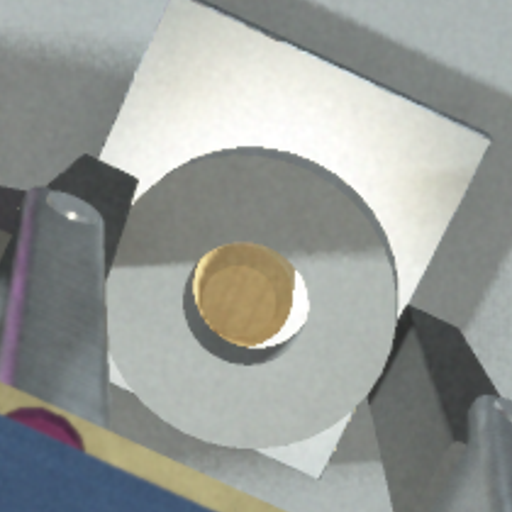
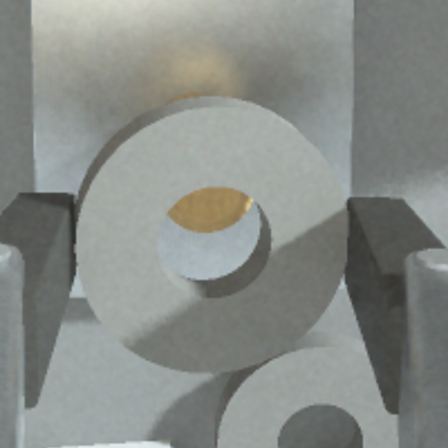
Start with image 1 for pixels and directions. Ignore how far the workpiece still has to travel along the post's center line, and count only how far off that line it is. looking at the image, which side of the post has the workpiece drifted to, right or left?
right

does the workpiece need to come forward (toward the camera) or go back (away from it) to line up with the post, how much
back, 3 mm

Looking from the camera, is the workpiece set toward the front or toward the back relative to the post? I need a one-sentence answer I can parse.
It is set toward the front.

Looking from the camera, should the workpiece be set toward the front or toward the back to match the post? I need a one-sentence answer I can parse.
It should be set toward the back.

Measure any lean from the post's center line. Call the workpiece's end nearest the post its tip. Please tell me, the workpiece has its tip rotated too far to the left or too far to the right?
Too far to the right.

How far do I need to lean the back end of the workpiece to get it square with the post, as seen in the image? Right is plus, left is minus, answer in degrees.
5°
